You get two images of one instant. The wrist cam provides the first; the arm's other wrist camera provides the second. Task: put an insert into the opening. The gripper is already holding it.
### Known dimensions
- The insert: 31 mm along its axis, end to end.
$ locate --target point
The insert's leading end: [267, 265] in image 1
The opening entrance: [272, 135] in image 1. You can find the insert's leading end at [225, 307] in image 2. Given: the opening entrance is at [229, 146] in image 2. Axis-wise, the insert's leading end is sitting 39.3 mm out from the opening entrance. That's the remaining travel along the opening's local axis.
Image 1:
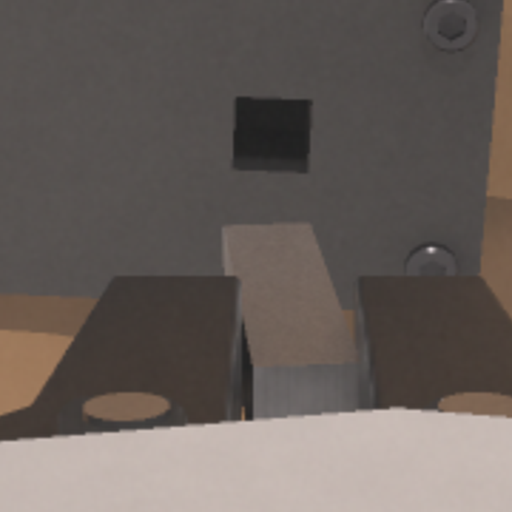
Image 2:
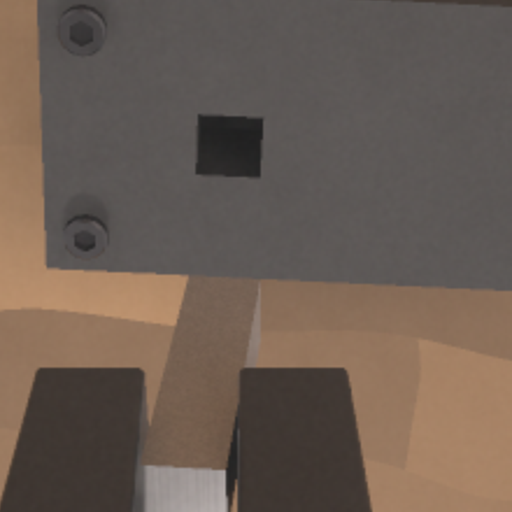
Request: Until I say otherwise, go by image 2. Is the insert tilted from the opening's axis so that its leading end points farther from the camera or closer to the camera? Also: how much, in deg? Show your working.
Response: If it were straight, the insert would be seen about 31° from end-on
It's seen about 34° from end-on
Its tail end leans 34 - 31 = 3° farther from the camera, so its leading end points closer to the camera
=> closer, 3°

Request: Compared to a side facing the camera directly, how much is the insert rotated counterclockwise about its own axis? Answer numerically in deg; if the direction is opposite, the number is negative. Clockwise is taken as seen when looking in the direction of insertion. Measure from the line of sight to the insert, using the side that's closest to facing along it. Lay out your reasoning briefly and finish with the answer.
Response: Across its leading end, its midline runs from [189, 305] to [260, 309]
Square to the camera, that would run from [190, 300] to [260, 315]
So it's rolled about 11° counterclockwise
=> 11

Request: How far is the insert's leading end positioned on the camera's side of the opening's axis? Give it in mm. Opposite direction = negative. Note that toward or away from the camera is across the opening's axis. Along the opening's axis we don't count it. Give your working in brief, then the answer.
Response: Image 2: leading end at [225, 307], opening at [229, 146]
Image 1: leading end at [267, 265], opening at [272, 135]
Let g be the gap along the axis, d the offset away from image 2's camera, and s the offset to the right in image 2
s ≈ 0.4 mm
In image 2 it looks 16.8 mm out along the axis: 0.41 g + 0.91 d = 16.8
In image 1 it looks 11.4 mm out along the axis: 0.3 g - 0.95 d - 0.05 s = 11.4
Solving: g = 39.8 mm, d = 0.5 mm
=> -0.5

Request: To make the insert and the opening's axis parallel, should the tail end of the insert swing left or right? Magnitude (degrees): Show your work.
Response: Leading end at [225, 307]
30 mm back along its center line: [185, 491]
If it were straight, that would be at [217, 481]
The difference has a component of 30.8 px left
At about 11.3 px/mm, that's 30.8 / 11.3 = 2.7 mm
Its tail end leans asin(2.7 / 30) = 5° that way, so its leading end points right
=> right, 5°
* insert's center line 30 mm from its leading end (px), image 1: [305, 407]
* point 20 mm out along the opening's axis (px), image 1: [271, 197]
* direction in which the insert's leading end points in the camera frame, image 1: [-0.10, -0.22, 0.97]
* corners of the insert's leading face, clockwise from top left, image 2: [188, 275], [260, 279], [260, 339], [190, 335]
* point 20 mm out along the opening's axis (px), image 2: [225, 218]
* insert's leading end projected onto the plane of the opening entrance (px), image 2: [232, 151]
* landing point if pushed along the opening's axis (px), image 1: [268, 129]
